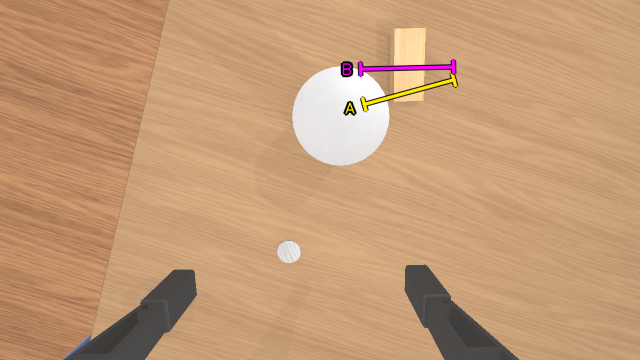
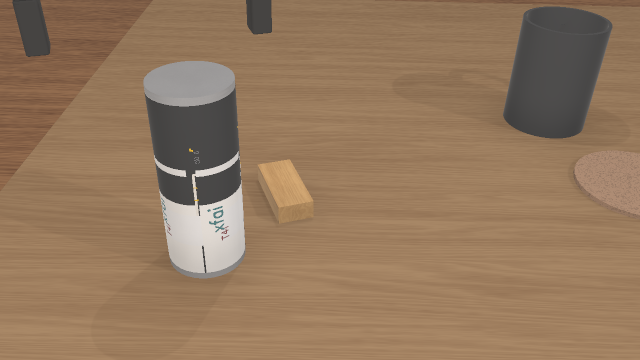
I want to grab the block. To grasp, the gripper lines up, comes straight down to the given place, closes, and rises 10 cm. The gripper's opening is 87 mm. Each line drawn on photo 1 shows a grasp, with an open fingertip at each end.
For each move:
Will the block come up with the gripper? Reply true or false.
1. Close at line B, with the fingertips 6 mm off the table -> true
